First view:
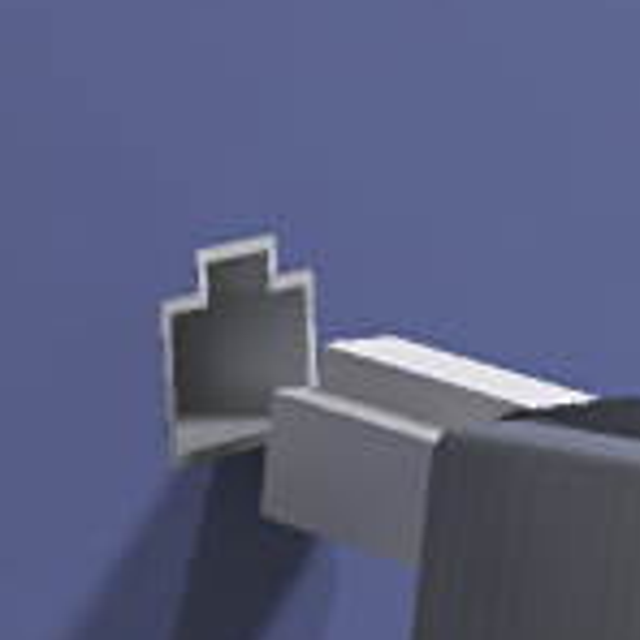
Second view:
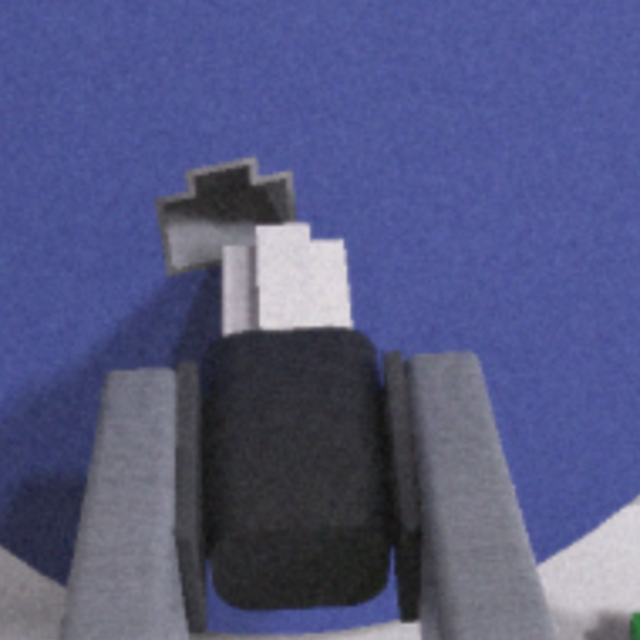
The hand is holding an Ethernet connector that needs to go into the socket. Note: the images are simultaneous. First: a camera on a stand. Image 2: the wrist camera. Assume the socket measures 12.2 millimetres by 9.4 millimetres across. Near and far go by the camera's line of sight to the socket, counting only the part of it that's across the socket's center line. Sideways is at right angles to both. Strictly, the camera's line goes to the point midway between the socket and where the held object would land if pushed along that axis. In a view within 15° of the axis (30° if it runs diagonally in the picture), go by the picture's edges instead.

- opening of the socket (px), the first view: x=241, y=368
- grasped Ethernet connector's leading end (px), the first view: x=343, y=441
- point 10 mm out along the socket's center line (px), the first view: x=405, y=376
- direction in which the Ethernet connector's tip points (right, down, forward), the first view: [-0.68, -0.29, 0.67]
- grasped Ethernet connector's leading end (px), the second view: x=284, y=268
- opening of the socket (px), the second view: x=228, y=223
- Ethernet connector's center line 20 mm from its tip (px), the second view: x=292, y=409
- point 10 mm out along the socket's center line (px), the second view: x=250, y=272
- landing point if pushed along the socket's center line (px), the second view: x=277, y=253
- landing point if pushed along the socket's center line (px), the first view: x=294, y=438

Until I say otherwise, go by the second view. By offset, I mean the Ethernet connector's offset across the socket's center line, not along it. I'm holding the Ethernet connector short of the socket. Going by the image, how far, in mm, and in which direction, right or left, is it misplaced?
3.1 mm, right

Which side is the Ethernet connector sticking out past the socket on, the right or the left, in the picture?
right

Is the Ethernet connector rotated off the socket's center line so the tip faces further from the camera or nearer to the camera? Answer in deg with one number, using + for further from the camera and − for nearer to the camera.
-5

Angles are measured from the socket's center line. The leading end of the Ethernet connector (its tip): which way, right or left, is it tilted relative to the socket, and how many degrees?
Right, 14°

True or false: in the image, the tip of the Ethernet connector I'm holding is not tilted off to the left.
True

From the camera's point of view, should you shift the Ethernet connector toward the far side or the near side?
The near side

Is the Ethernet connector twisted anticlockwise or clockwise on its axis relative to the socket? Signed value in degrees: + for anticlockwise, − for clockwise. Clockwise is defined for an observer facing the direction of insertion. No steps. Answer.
-2

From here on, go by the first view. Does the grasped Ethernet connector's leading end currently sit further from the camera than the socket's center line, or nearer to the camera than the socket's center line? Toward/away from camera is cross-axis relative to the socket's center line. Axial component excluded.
further

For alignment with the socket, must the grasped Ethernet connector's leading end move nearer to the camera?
yes
